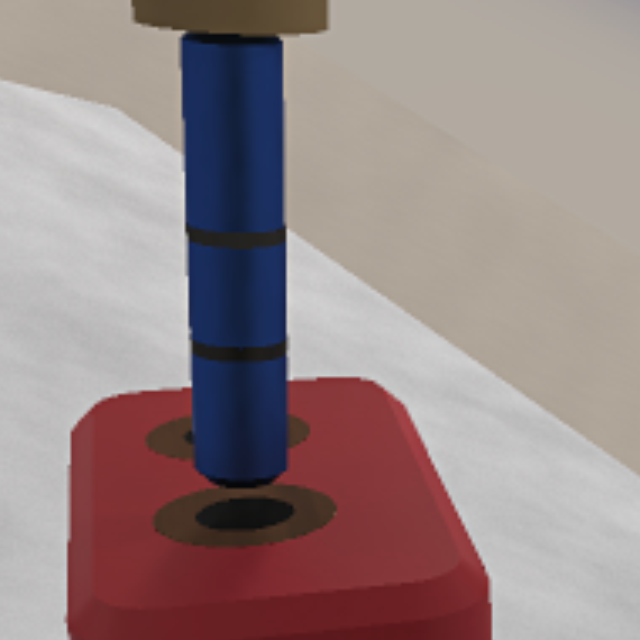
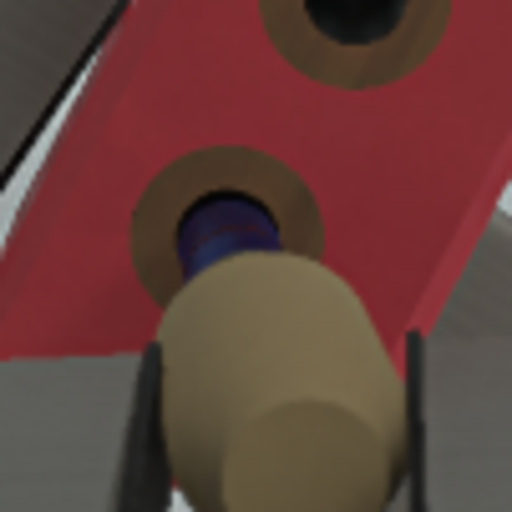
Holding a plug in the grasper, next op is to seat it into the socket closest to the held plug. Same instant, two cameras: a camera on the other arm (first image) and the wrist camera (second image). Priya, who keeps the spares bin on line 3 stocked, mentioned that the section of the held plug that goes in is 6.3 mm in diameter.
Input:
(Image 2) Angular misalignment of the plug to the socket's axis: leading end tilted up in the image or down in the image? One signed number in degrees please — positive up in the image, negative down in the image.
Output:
1
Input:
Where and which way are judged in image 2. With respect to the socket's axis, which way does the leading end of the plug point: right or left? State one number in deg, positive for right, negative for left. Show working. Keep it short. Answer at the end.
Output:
Leading end at (227, 245)
50 mm back along its center line: (298, 458)
If it were straight, that would be at (225, 443)
The difference has a component of 72.8 px right
At about 21.19 px/mm, that's 72.8 / 21.19 = 3.4 mm
Its rear end leans asin(3.4 / 50) = 4° that way, so its leading end points left
Answer: -4
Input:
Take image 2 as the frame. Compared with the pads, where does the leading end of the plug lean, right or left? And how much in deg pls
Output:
Left, 7°
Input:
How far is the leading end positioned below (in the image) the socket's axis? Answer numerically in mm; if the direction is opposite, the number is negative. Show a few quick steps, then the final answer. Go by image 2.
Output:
Leading end at (227, 245), socket at (227, 238)
Gap along the axis ≈ 2.6 mm
Pushed straight in, it lands at (227, 238)
Its miss has a component of 0.4 px up in the image
Scale that way ≈ 14.91 px/mm
Offset = 0.4 / 14.91 = 0.0 mm
Answer: 0.0
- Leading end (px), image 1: (241, 478)
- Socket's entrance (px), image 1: (245, 514)
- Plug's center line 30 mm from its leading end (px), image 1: (231, 24)
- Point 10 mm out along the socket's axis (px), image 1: (231, 374)
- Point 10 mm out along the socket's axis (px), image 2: (227, 268)
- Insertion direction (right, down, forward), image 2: [-0.19, -0.15, 0.97]
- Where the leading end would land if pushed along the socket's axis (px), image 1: (245, 514)
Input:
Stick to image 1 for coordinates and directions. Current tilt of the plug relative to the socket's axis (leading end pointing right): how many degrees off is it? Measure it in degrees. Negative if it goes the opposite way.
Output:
-4
